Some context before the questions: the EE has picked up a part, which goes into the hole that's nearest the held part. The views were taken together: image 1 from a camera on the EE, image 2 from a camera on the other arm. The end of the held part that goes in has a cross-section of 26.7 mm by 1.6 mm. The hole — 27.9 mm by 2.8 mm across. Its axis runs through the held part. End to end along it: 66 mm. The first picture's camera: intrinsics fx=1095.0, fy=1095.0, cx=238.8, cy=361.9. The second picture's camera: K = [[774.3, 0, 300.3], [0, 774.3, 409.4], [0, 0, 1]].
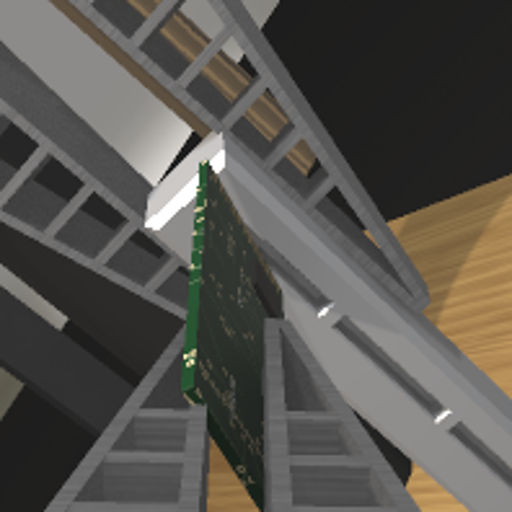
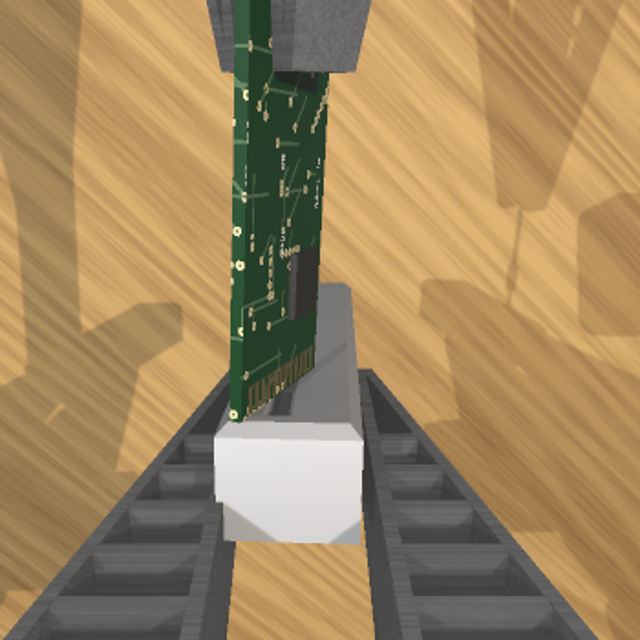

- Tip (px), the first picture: x=242, y=228
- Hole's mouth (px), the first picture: x=269, y=257
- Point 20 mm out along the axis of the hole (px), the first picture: x=275, y=312
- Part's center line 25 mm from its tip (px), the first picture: x=242, y=301
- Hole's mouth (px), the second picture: x=284, y=382
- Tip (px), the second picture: x=276, y=392
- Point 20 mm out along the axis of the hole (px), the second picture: x=285, y=242
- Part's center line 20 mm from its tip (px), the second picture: x=281, y=243
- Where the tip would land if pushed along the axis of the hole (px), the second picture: x=276, y=398
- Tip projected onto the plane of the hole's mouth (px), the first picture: x=241, y=226
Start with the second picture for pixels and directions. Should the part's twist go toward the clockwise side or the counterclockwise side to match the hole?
counterclockwise
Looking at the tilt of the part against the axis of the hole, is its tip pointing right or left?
Left
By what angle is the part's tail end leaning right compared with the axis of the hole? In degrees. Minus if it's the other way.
2
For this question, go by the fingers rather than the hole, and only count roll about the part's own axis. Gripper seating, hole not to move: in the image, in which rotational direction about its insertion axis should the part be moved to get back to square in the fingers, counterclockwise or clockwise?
Clockwise
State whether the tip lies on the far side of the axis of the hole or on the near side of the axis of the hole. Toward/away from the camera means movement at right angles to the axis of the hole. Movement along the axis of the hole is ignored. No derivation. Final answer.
Near side
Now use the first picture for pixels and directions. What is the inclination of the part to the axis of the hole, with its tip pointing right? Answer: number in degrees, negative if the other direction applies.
2
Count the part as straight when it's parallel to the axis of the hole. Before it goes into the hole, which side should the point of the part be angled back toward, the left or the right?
It should be angled back toward the left.
